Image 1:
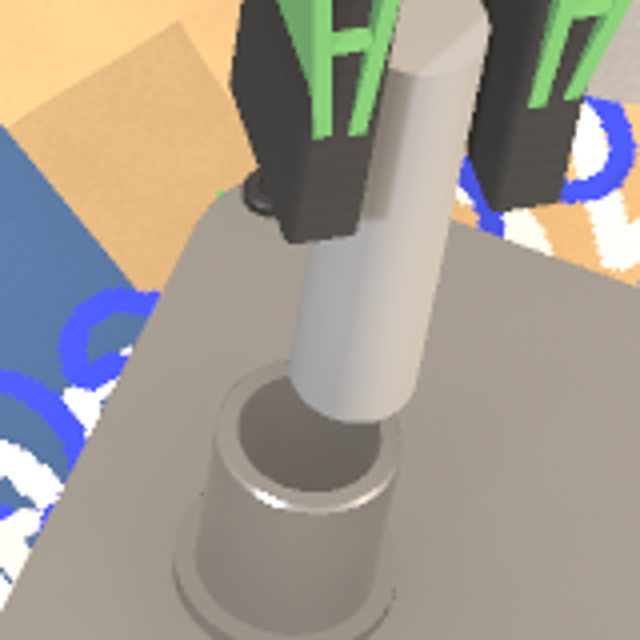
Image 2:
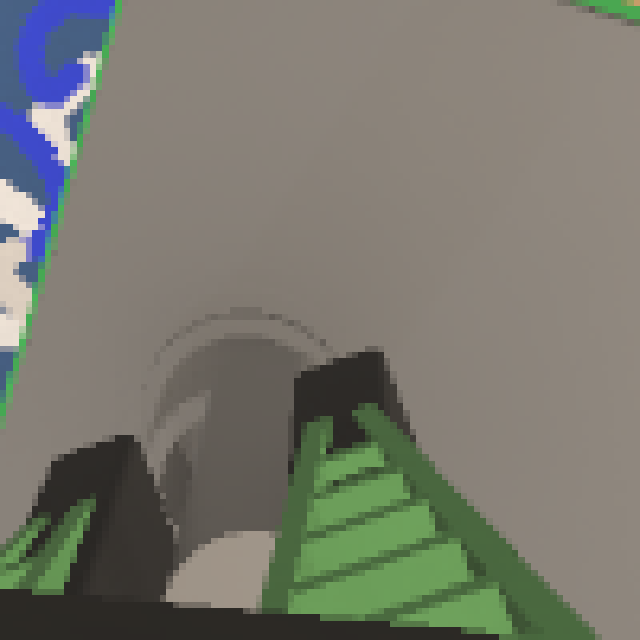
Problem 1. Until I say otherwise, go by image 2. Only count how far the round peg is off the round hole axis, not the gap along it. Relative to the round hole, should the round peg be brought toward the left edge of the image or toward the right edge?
It should be brought toward the left edge.
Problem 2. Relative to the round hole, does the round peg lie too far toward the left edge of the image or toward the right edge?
It lies too far toward the right edge.
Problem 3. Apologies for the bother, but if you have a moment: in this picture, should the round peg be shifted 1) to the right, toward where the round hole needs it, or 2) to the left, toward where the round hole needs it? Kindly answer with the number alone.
2
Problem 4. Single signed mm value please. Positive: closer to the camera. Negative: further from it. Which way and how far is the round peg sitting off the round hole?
7.4
